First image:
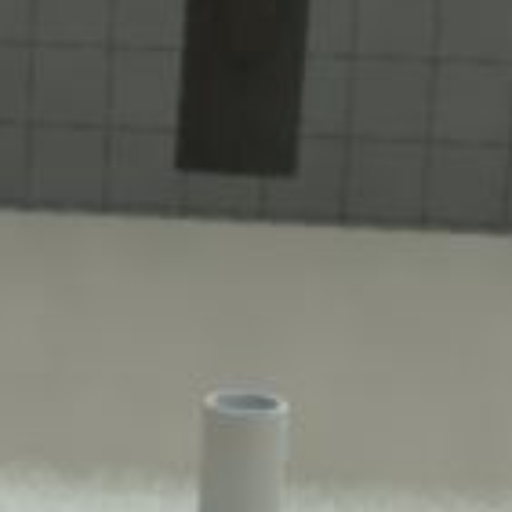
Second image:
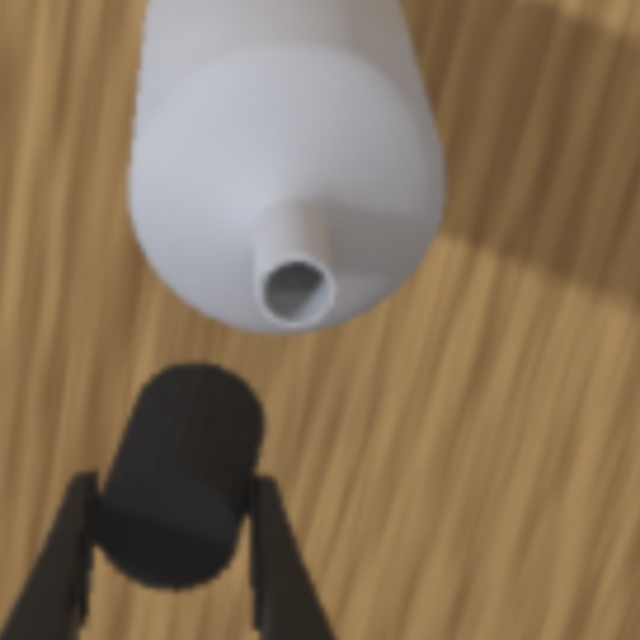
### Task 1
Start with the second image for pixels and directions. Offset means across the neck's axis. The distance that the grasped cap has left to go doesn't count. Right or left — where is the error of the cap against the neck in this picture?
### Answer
Left

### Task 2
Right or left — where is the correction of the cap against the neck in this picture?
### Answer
Right

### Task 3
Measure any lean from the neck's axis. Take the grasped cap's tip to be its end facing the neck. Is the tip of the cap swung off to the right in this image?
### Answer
Yes.

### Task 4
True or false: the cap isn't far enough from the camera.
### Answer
False

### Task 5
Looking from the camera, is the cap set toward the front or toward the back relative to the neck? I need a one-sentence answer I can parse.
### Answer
It is set toward the back.
